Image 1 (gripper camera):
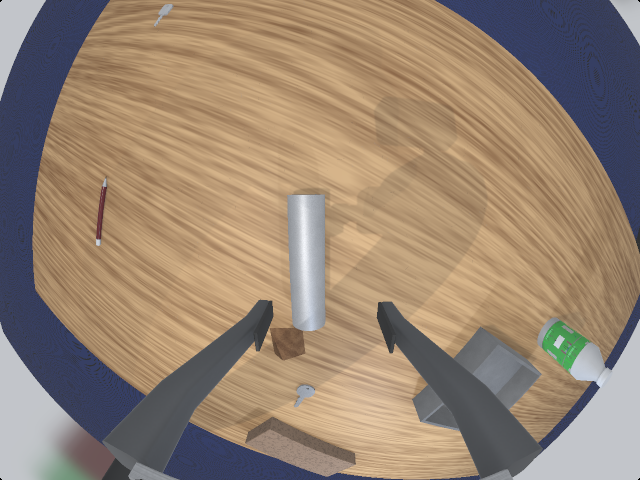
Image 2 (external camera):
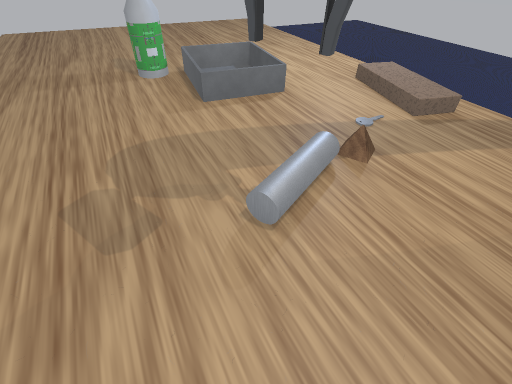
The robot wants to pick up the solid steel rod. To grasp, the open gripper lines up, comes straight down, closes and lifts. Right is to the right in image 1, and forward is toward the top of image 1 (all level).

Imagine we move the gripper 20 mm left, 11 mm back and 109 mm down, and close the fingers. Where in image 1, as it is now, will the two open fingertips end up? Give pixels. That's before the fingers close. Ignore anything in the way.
(276, 267) and (335, 268)

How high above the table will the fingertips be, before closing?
37 mm

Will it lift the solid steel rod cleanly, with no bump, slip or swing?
No.

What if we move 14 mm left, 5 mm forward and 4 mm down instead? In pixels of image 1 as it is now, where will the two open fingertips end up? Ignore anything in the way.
(251, 297) and (353, 299)

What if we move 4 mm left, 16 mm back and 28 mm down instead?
(276, 310) and (362, 311)

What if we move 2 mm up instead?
(272, 309) and (377, 311)

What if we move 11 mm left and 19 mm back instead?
(258, 333) and (356, 337)
